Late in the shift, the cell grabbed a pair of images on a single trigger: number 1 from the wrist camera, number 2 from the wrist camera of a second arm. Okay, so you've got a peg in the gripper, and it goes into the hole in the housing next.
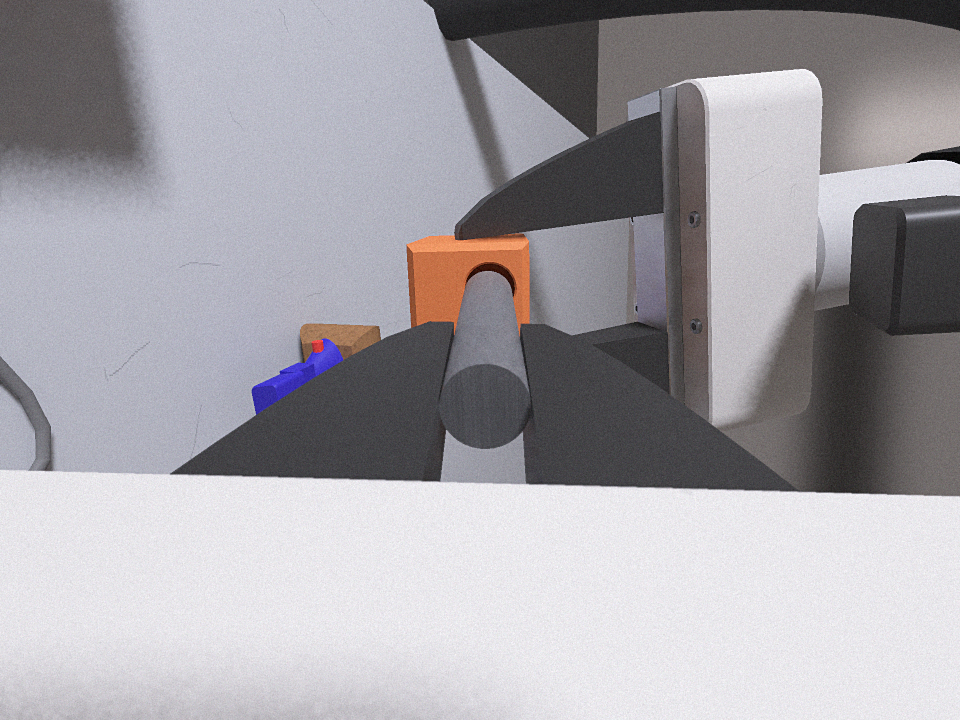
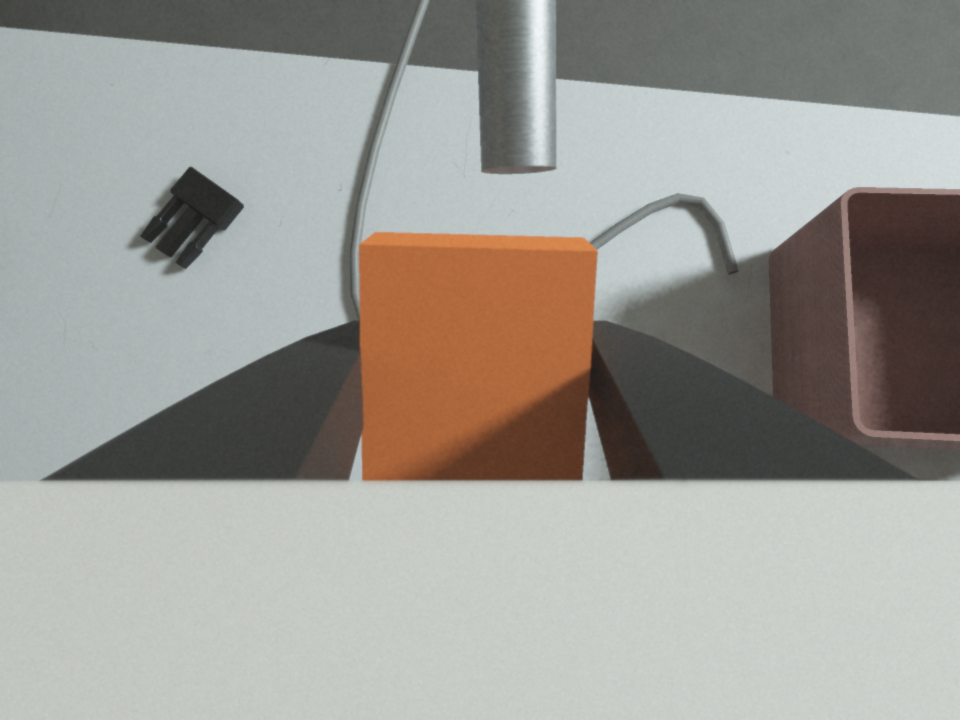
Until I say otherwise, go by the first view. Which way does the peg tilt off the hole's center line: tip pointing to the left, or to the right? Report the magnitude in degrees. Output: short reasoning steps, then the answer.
Tip at [487, 295]
50 mm back along its center line: [486, 350]
If it were straight, that would be at [480, 334]
The difference has a component of 6.1 px to the right
At about 5.44 px/mm, that's 6.1 / 5.44 = 1.1 mm
Its tail end leans asin(1.1 / 50) = 1° that way, so its tip points to the left
So: left, 1 degree
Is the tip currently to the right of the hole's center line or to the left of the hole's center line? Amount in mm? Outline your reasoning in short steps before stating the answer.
Tip at [487, 295], hole at [489, 289]
Gap along the axis ≈ 11.1 mm
Pushed straight in, it lands at [488, 289]
Its miss has a component of 0.7 px to the left
Scale that way ≈ 3.5 px/mm
Offset = 0.7 / 3.5 = 0.2 mm
So: left, 0.2 mm
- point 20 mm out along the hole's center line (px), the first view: [487, 299]
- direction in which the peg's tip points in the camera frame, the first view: [0.02, -0.31, 0.95]
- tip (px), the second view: [518, 170]
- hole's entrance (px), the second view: [516, 236]
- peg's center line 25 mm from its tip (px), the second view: [515, 8]
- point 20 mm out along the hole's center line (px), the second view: [521, 114]
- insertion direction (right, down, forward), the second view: [-0.03, 0.98, 0.20]
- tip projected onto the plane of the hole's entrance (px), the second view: [516, 236]
